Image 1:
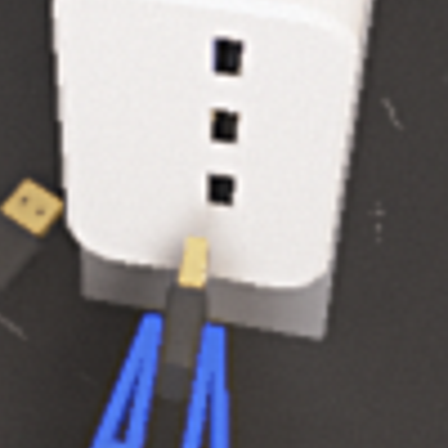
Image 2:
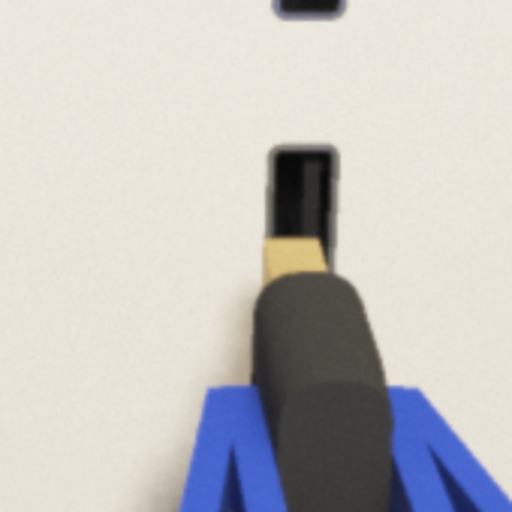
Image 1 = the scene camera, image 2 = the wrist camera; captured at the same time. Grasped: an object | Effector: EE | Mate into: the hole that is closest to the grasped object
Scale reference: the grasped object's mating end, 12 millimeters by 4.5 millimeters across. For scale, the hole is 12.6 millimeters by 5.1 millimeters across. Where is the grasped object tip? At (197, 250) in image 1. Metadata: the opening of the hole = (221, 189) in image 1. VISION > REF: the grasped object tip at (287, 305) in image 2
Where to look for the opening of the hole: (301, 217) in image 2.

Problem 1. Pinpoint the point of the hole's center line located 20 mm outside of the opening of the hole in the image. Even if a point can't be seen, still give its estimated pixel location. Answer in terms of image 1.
(206, 275)

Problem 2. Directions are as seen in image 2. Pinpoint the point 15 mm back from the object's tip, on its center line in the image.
(309, 391)

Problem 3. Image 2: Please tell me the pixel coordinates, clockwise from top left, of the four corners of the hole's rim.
(274, 150), (333, 150), (327, 282), (270, 282)

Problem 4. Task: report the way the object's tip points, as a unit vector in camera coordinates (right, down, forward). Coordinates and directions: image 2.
[0.00, -0.35, 0.94]

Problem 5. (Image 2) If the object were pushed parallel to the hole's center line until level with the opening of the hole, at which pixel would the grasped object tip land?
(270, 236)

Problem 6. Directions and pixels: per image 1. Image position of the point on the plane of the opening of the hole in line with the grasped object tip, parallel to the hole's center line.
(208, 191)

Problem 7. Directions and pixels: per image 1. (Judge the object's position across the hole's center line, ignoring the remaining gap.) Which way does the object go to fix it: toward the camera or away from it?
Toward the camera, 2.0 mm.

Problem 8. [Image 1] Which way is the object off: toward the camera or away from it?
Away from the camera, 2.0 mm.

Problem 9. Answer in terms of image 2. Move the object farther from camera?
No

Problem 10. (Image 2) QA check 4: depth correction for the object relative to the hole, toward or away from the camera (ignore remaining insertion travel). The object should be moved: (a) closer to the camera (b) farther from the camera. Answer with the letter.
a

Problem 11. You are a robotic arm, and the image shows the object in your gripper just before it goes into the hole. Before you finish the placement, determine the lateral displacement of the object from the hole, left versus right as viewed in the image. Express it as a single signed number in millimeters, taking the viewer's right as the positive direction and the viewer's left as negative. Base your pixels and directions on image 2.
-3.0 mm

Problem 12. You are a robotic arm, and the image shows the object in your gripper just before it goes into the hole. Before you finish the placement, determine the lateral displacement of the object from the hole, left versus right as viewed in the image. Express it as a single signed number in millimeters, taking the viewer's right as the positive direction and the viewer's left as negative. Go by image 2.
-3.0 mm
